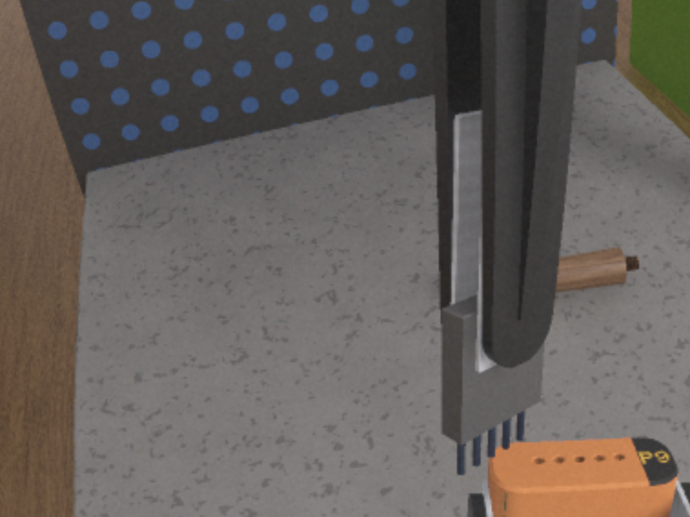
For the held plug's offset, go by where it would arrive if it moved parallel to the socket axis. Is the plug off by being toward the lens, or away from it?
Toward the lens, 3.3 mm.
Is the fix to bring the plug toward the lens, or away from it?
Away from the lens, 3.3 mm.
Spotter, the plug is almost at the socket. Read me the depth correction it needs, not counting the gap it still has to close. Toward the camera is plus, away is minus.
-3.3 mm
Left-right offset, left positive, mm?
14.8 mm
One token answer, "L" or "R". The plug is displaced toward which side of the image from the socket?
L
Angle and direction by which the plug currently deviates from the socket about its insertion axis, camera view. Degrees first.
41° counterclockwise
